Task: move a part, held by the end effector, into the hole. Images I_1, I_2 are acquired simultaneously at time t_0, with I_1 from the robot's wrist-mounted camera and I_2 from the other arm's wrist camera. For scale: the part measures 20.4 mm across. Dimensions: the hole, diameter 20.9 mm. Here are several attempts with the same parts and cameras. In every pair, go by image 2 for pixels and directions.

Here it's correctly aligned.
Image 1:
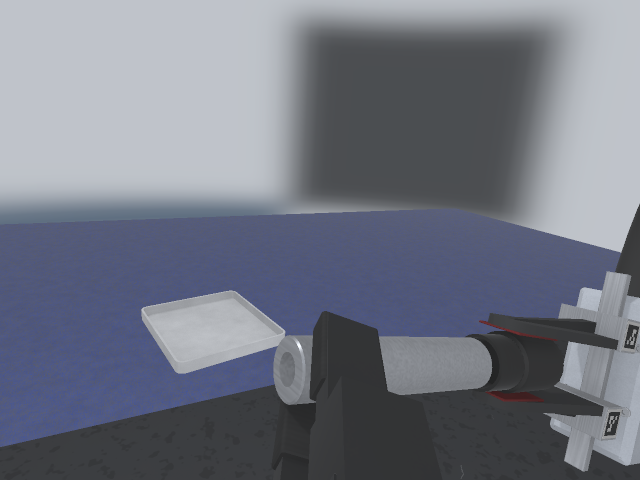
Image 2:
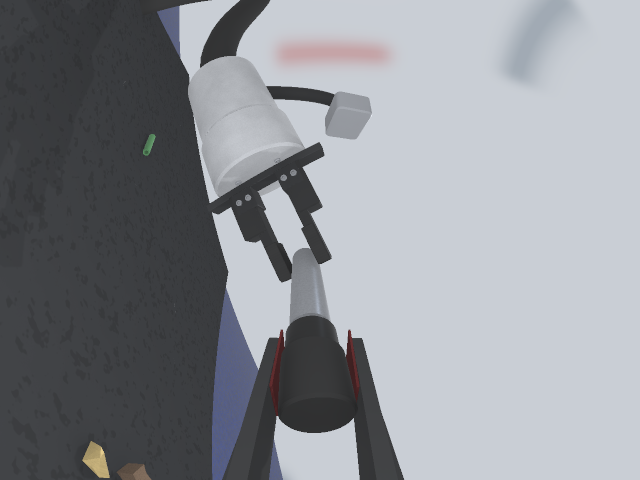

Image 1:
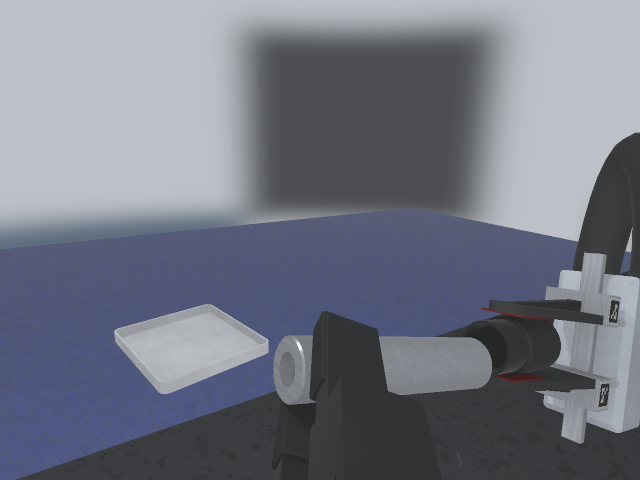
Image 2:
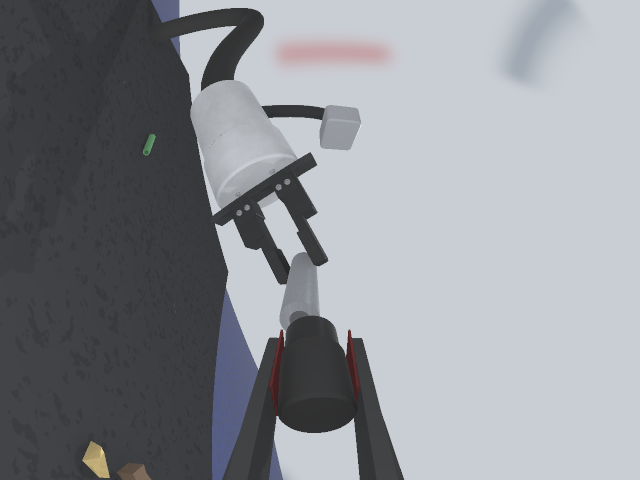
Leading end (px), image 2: [299, 319]
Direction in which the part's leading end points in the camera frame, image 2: [0.04, 0.23, -0.97]

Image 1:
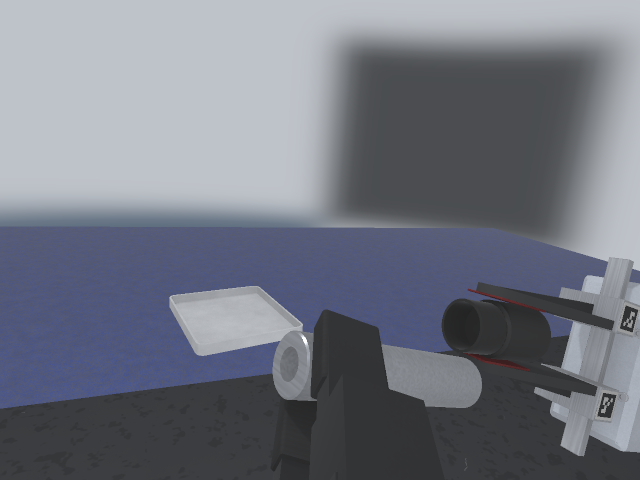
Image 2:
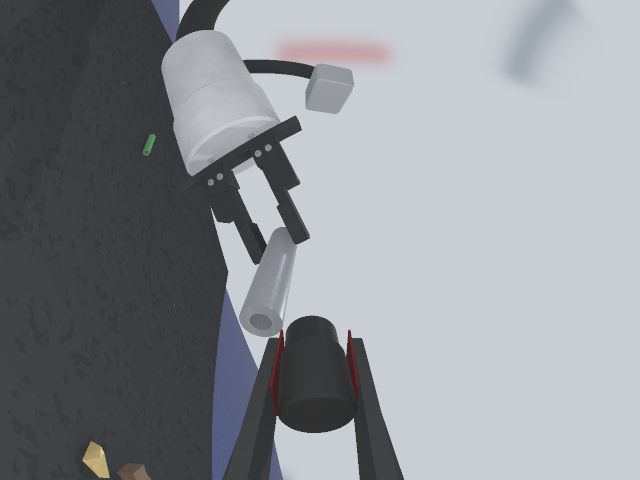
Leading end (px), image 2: [260, 322]
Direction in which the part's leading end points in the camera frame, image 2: [0.00, 0.44, -0.90]
